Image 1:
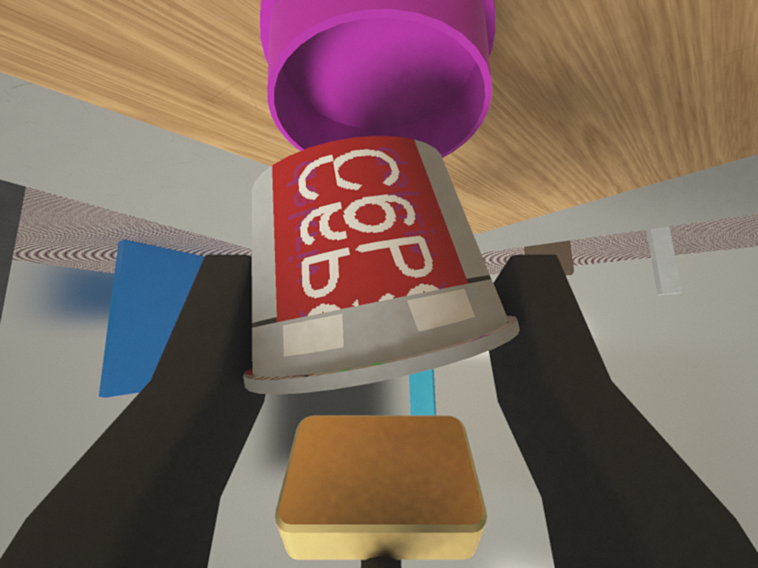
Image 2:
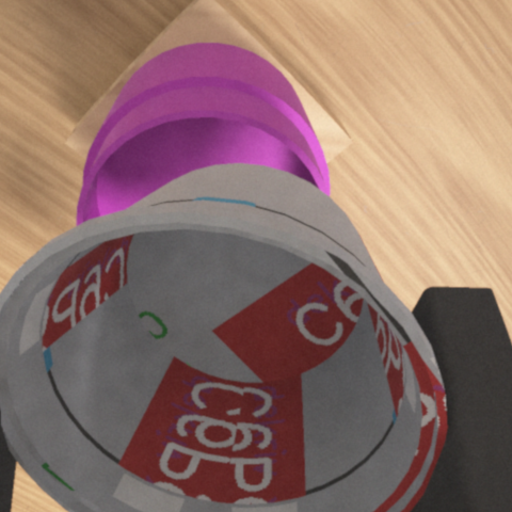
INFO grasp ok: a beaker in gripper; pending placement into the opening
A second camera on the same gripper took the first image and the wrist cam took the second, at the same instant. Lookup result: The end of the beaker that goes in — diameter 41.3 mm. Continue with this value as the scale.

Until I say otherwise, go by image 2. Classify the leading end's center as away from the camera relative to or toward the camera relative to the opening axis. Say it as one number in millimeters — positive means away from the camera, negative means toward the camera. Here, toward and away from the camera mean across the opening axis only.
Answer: 0

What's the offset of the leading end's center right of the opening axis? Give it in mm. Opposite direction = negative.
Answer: 7

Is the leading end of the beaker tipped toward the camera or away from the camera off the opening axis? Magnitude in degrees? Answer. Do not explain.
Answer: away, 6°

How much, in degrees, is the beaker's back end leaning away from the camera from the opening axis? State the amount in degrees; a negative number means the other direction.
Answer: -6

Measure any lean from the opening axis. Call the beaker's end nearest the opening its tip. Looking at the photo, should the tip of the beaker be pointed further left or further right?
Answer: It should be pointed further left.

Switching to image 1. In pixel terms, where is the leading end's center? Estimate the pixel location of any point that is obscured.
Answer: x=350, y=189

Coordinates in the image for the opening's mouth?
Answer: x=379, y=119

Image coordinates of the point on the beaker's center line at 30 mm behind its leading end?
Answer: x=377, y=322

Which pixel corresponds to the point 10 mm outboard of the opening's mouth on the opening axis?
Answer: x=380, y=158

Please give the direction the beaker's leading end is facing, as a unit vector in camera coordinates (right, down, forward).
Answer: [-0.20, -0.98, 0.07]

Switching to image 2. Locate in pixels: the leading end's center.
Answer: x=243, y=284

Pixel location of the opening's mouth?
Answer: x=204, y=234

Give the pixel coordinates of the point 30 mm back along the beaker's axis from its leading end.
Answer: x=208, y=407

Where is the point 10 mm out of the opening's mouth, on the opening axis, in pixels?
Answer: x=202, y=263

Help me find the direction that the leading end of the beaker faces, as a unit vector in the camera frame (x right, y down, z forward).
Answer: [0.20, -0.56, 0.81]

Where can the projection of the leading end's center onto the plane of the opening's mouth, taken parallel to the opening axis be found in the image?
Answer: x=240, y=232

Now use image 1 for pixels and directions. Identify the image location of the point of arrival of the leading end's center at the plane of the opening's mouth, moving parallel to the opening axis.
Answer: x=350, y=121
